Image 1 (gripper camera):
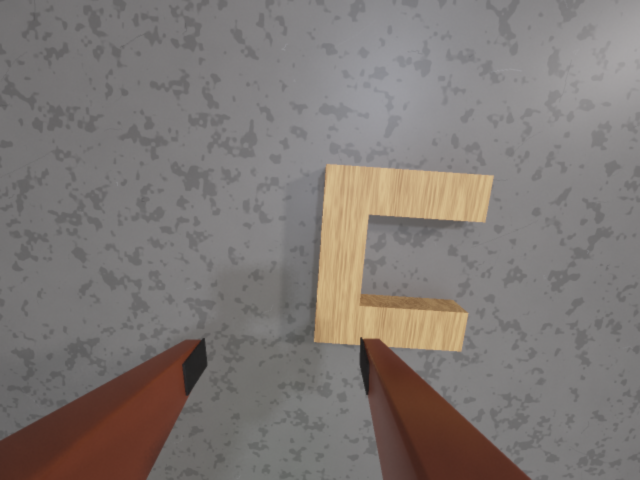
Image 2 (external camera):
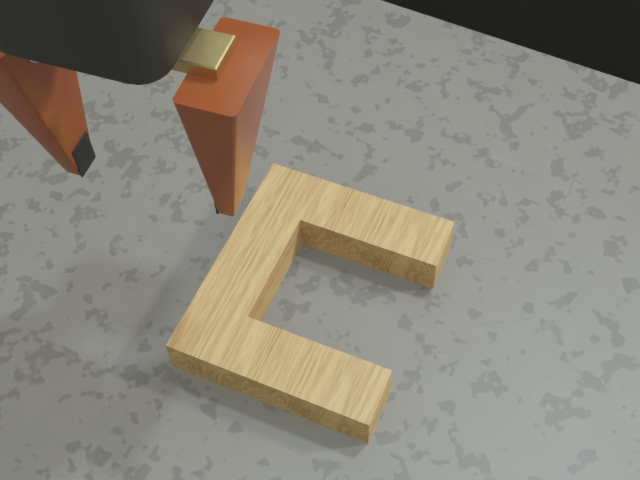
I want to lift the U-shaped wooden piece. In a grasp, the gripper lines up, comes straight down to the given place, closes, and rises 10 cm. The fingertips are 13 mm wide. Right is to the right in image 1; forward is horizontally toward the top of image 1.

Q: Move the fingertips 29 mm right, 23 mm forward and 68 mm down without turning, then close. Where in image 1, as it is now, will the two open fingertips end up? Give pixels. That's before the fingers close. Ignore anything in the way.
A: [293, 256] and [391, 255]

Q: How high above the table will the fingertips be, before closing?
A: 25 mm

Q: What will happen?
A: The fingers miss it, and close on air.

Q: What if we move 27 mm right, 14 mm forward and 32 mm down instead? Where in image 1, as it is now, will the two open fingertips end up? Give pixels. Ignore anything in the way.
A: [281, 291] and [403, 290]

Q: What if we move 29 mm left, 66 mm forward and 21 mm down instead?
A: [147, 188] and [290, 186]

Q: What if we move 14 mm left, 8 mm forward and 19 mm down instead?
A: [192, 312] and [324, 312]

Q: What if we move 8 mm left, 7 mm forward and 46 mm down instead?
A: [225, 292] and [335, 291]

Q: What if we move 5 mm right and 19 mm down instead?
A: [233, 327] and [363, 326]

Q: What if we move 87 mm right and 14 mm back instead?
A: [415, 381] and [566, 380]

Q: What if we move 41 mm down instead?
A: [237, 307] and [349, 307]

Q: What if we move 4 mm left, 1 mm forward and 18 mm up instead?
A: [173, 380] and [355, 379]
